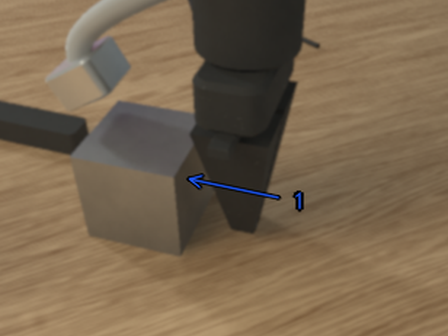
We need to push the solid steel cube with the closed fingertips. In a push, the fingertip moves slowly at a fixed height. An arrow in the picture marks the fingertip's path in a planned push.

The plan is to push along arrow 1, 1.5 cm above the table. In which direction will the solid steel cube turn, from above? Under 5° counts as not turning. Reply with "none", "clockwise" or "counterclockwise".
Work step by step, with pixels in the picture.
The push goes from (278, 197) to (189, 179).
In the picture, it goes mostly left.
The center of mass is at (148, 176). Projected to the push's height, it's at (151, 196).
The push's line passes above the center of mass.
Pushing left, above the center of mass, turns it counterclockwise.
Answer: counterclockwise
